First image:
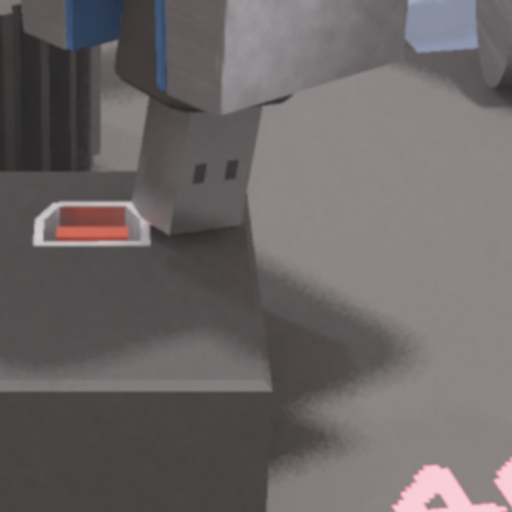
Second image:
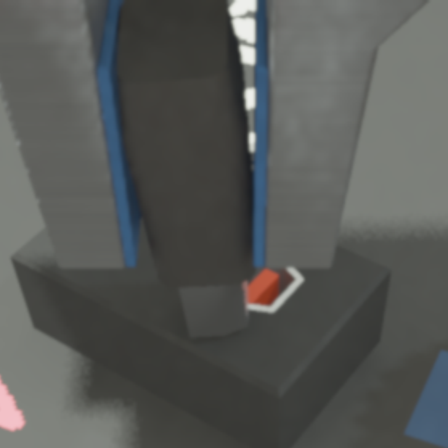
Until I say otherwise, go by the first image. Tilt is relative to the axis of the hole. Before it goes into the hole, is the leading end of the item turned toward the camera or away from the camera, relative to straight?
toward

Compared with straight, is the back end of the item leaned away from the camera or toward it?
Away from the camera

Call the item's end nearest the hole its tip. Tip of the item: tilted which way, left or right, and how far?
8° to the left

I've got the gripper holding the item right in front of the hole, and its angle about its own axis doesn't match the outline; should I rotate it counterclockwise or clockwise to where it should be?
Rotate it 35° clockwise.

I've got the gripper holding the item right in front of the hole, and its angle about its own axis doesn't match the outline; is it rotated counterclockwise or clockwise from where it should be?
It's rotated 35° counterclockwise from where it should be.

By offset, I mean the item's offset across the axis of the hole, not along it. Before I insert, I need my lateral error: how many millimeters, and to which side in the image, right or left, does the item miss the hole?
7.9 mm, right
